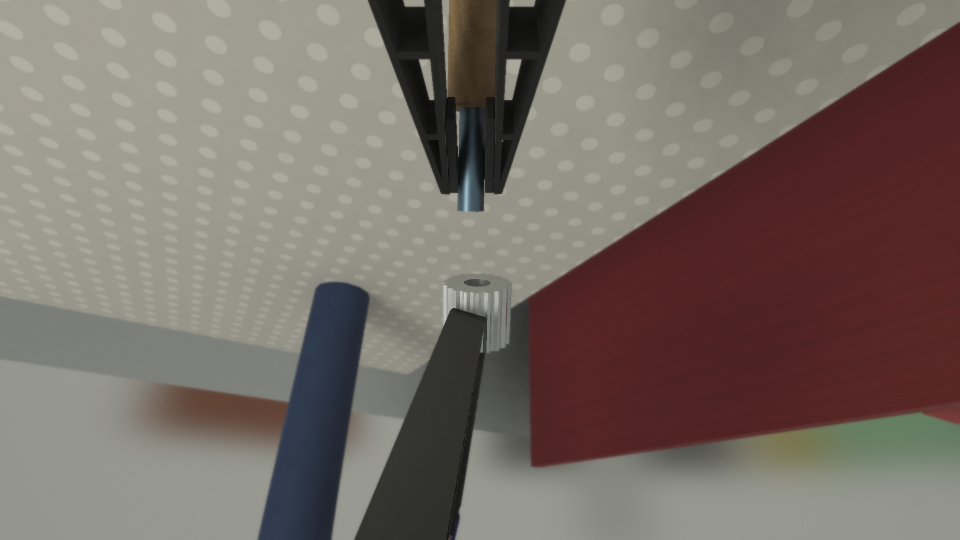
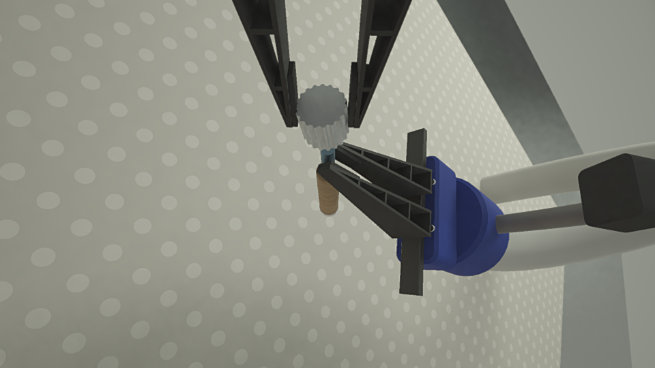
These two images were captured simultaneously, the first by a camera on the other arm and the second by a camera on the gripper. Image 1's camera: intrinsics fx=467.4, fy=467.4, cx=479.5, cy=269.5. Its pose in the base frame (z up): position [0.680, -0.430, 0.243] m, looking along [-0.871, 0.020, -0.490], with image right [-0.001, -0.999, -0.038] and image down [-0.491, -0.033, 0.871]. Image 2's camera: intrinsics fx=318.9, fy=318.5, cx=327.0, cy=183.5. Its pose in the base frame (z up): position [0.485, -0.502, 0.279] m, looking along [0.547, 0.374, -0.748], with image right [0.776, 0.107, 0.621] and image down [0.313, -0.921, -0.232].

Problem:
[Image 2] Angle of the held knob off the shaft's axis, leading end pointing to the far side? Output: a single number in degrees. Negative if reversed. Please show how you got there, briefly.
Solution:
Leading end at (326, 130)
10 mm back along its center line: (323, 117)
If it were straight, that would be at (325, 117)
The difference has a component of 0.1 px to the far side
At about 2.02 px/mm, that's 0.1 / 2.02 = 0.0 mm
Its tail end leans asin(0.0 / 10) = 0° that way
So: 0
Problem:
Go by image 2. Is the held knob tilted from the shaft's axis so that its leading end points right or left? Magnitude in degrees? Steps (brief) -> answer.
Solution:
Leading end at (326, 130)
10 mm back along its center line: (323, 117)
If it were straight, that would be at (325, 117)
The difference has a component of 2.2 px left
At about 2.39 px/mm, that's 2.2 / 2.39 = 0.9 mm
Its tail end leans asin(0.9 / 10) = 5° that way, so its leading end points right
So: 5 deg right
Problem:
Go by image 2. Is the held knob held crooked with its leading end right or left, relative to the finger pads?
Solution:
Right
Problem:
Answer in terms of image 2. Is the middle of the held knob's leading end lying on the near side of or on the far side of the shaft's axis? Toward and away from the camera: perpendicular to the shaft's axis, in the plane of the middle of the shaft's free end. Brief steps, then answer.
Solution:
Image 2: leading end at (326, 130), shaft at (327, 148)
Image 1: leading end at (477, 282), shaft at (470, 210)
Let g be the gap along the axis, d the offset away from image 2's camera, and s the offset to the right in image 2
s ≈ -0.5 mm
In image 2 it looks 8.0 mm out along the axis: 0.48 g + 0.88 d = 8.0
In image 1 it looks 21.3 mm out along the axis: 1.0 g - 0.01 d + 0.05 s = 21.3
Solving: g = 21.3 mm, d = -2.5 mm
So: Near side
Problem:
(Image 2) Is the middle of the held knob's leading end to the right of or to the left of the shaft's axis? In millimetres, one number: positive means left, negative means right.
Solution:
0.5
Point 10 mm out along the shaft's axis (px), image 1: (469, 244)
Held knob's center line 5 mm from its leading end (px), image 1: (476, 298)
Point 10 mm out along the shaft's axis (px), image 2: (327, 138)
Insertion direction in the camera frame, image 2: [0.01, 0.38, 0.93]
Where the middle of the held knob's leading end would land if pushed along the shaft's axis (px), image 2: (326, 152)
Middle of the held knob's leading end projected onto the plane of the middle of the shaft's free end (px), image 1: (479, 211)
